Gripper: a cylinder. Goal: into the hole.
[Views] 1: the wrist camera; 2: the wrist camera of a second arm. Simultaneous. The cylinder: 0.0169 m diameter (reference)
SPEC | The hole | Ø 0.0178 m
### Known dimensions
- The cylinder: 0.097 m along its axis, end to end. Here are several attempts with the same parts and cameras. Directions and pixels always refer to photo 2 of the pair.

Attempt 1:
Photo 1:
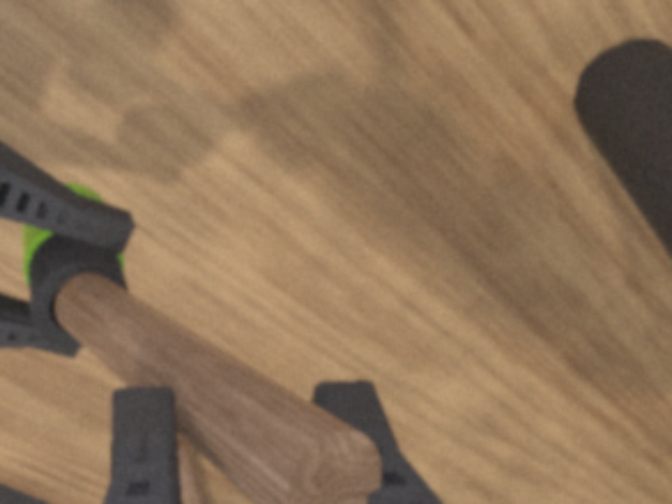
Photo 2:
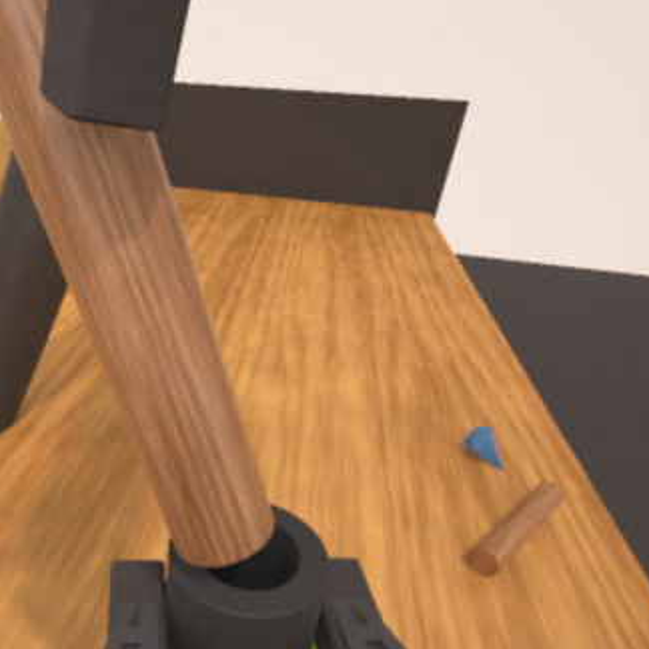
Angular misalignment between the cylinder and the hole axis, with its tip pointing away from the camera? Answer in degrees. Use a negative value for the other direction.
-4
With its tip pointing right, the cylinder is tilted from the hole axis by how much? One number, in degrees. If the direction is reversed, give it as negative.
21
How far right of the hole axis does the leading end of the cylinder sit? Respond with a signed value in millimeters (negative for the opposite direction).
-4
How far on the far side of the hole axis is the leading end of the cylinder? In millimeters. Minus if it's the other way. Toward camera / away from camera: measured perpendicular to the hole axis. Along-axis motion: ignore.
-2
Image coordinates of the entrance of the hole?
(247, 549)
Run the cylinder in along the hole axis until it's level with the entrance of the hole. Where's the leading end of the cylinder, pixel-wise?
(221, 555)

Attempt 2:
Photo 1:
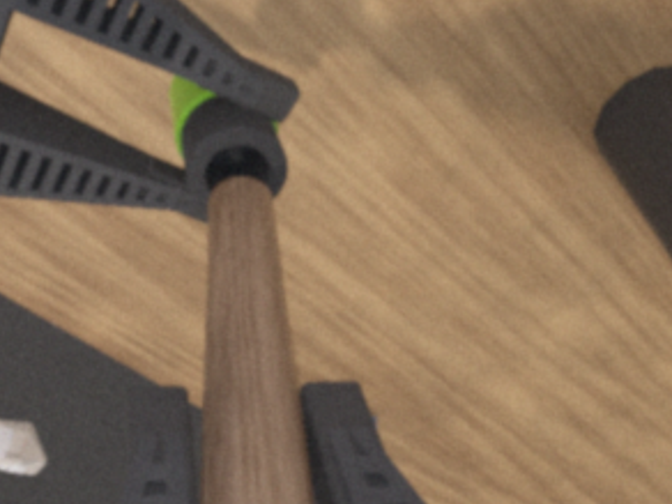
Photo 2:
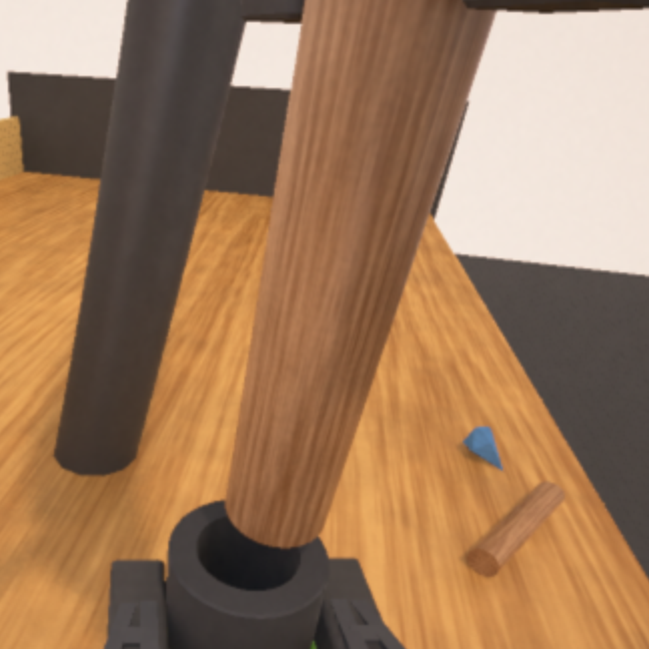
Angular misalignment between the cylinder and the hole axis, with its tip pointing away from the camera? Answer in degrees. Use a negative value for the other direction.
7
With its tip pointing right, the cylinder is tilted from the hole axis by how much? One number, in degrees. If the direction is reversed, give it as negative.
-3
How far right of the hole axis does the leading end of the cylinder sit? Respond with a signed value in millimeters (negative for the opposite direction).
3
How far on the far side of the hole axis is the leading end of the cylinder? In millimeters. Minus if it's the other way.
3
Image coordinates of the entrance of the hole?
(247, 549)
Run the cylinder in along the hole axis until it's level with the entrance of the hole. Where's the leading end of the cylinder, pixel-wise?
(269, 540)

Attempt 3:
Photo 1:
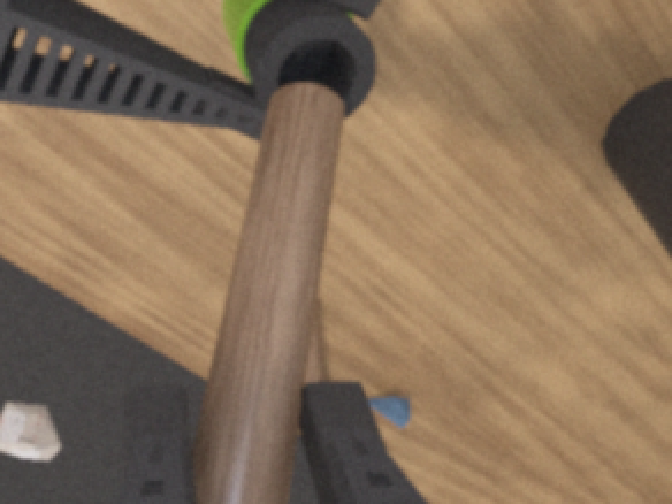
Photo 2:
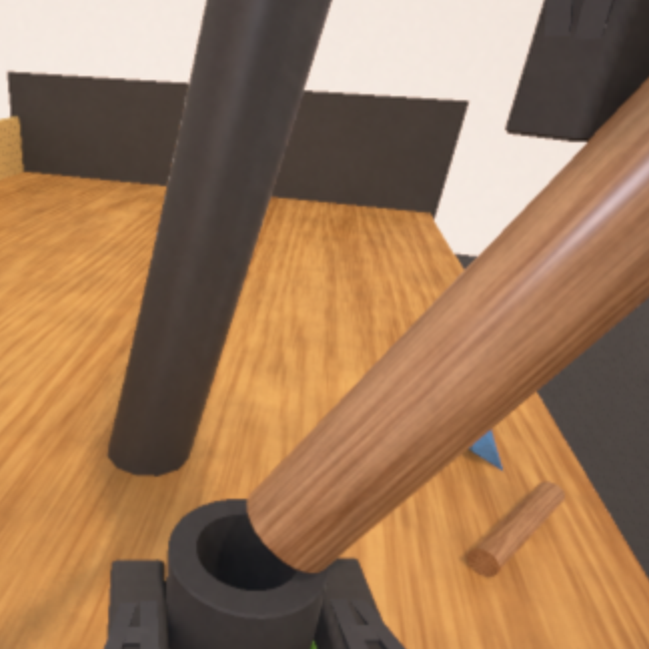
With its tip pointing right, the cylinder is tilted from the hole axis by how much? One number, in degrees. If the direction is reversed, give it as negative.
-30
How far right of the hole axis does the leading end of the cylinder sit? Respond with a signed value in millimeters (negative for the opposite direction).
6
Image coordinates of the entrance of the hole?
(247, 549)
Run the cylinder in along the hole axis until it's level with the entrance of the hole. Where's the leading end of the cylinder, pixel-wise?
(284, 550)
